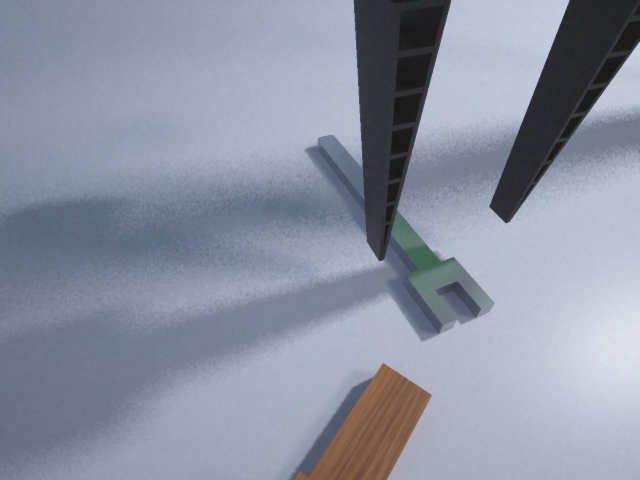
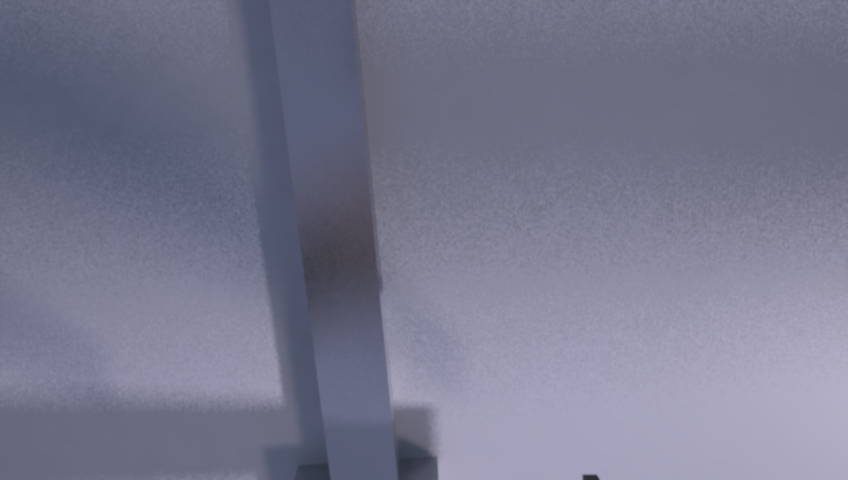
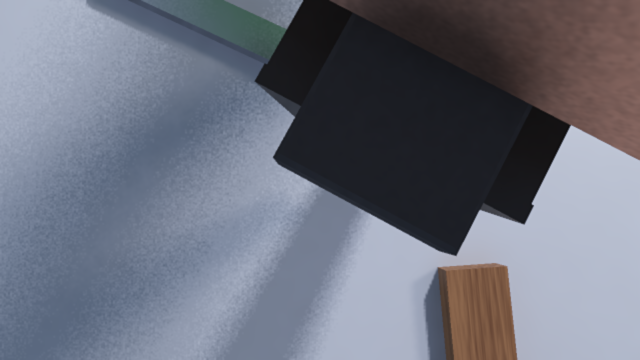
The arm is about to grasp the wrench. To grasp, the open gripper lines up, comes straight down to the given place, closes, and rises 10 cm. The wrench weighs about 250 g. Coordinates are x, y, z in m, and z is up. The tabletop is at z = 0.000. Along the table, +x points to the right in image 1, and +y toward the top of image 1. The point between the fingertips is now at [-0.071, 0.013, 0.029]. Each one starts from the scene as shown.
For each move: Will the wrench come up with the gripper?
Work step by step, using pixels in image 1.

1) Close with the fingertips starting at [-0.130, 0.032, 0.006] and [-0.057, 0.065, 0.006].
Open fingertips: [335, 235] and [436, 202]
Their height above the table: 0.006 m
Way in: clear.
The fingers overlap it by 0.004 m from their tips.
Width at the pads: 0.015 m
Once gripped, the pads press on it head-on.
Weight: about 250 g
Center of mass: [386, 218], 0.002 m horizontally from the middle of where it's gripped
The pads can hold that.
Answer: Yes

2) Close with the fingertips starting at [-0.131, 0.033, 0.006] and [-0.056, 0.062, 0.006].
Open fingertips: [333, 233] and [438, 204]
Their height above the table: 0.006 m
Way in: clear.
The fingers overlap it by 0.004 m from their tips.
Width at the pads: 0.015 m
Once gripped, the pads press on it head-on.
Weight: about 250 g
Center of mass: [386, 218], 0.002 m horizontally from the middle of where it's gripped
The pads can hold that.
Answer: Yes

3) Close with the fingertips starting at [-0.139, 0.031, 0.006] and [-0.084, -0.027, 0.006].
Open fingertips: [321, 235] and [422, 313]
Their height above the table: 0.006 m
Way in: a finger hits the wrench at [431, 310].
Answer: No
